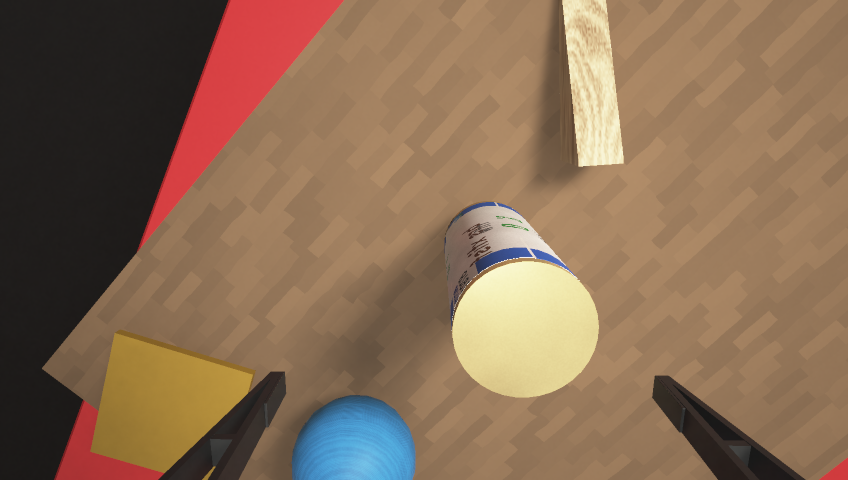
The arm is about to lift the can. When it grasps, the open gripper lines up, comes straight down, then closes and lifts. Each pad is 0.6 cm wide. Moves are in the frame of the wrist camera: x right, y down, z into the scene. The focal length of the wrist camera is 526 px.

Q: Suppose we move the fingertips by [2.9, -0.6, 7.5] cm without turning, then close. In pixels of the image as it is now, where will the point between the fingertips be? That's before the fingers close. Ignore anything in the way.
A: [525, 319]

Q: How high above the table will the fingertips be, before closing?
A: 11.3 cm

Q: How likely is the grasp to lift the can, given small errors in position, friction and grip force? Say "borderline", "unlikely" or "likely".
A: likely
